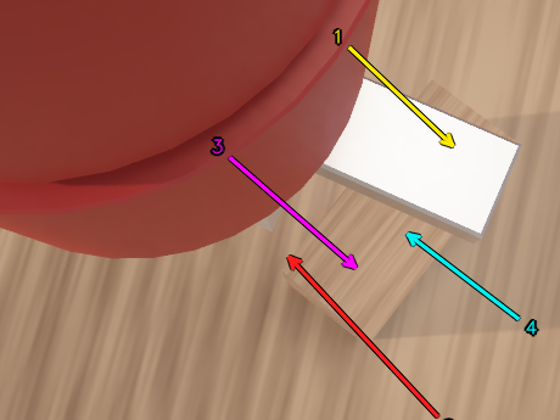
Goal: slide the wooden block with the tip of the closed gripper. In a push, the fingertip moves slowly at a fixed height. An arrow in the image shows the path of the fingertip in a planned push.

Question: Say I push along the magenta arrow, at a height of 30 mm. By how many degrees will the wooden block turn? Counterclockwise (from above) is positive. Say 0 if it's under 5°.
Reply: 37
